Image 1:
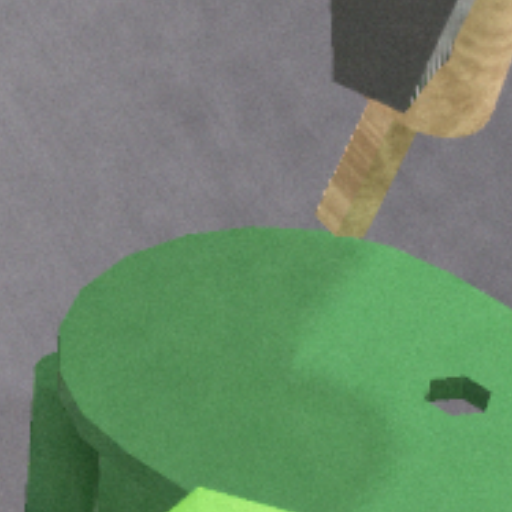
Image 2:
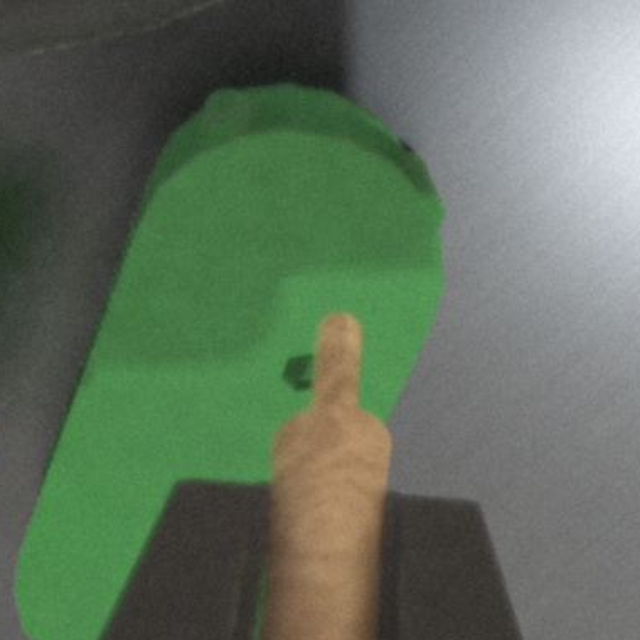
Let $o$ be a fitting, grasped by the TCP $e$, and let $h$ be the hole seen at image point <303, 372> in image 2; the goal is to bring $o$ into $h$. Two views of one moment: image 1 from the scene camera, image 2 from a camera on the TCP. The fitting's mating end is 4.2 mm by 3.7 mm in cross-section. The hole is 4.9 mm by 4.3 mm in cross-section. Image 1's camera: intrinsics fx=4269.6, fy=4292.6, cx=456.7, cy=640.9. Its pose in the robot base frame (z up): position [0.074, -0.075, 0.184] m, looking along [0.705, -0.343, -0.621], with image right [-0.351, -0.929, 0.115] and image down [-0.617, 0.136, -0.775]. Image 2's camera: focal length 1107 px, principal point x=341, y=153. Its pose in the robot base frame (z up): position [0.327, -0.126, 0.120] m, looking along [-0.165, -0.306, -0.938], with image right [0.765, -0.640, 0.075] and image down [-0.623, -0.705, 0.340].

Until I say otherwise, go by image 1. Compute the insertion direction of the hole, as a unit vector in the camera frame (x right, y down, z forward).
[-0.12, 0.78, 0.62]

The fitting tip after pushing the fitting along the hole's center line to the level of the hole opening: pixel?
x=330, y=328

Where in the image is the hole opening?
x=458, y=395

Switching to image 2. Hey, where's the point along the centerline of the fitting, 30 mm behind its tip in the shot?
x=317, y=615

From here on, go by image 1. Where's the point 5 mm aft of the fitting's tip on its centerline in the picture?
x=367, y=168

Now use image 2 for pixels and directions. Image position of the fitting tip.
x=339, y=326

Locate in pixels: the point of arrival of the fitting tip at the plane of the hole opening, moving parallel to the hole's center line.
x=332, y=283

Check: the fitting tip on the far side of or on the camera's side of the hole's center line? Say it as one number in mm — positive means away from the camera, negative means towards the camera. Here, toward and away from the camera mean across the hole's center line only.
-10.2

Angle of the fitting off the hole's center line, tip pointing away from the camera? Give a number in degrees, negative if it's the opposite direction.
-16.5

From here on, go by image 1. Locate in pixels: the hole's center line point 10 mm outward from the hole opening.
x=475, y=273

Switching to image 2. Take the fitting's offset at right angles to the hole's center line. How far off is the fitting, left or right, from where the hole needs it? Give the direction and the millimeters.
4.1 mm right

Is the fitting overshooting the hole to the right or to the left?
right

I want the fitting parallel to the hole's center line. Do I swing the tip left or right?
Left

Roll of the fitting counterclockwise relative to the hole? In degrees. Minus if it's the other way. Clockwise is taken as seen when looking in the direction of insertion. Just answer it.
-1.9

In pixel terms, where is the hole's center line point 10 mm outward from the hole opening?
x=307, y=425

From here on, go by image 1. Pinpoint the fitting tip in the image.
x=343, y=217

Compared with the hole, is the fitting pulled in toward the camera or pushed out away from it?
Pushed out

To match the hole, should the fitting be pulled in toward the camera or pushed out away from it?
Pulled in
